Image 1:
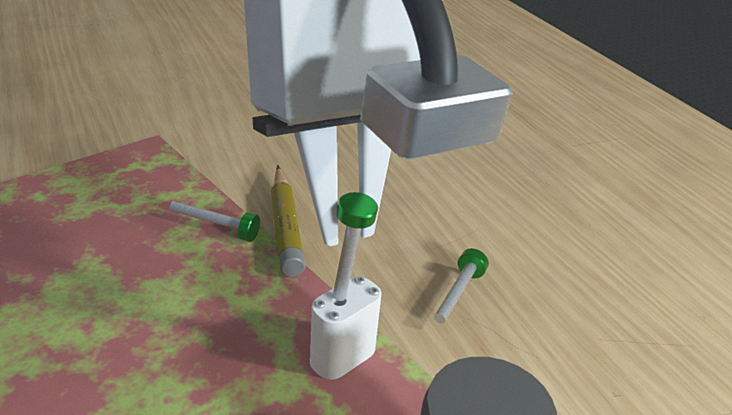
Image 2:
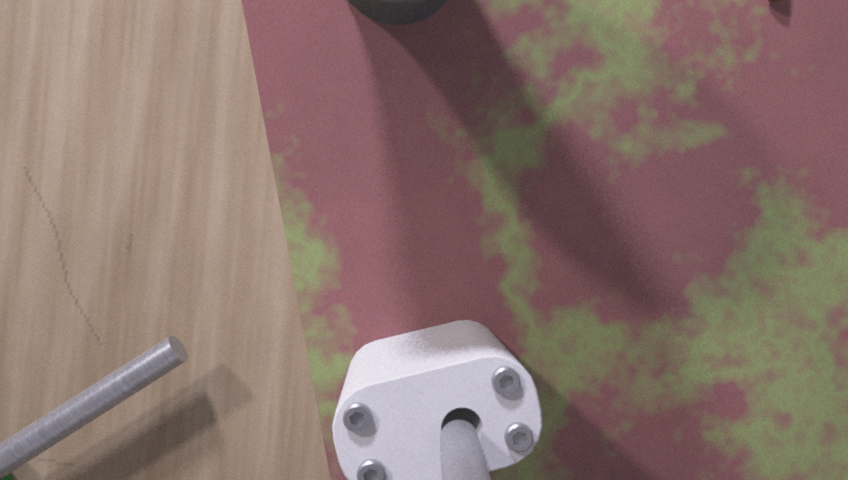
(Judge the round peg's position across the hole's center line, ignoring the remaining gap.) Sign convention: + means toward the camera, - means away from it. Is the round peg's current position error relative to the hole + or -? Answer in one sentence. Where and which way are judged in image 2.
The error is -.

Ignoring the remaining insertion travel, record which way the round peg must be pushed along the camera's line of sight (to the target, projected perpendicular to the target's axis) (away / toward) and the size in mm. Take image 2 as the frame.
Toward, 1.1 mm

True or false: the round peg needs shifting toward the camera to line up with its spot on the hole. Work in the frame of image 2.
True

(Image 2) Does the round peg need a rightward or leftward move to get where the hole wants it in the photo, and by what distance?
Rightward, 1.1 mm

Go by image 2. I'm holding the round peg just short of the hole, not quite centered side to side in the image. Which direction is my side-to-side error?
Leftward.

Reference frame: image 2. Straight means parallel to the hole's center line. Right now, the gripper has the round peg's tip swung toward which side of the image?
Right

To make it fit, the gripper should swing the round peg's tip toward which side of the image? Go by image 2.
Left

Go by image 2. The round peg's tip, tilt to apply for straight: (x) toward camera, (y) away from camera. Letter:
x
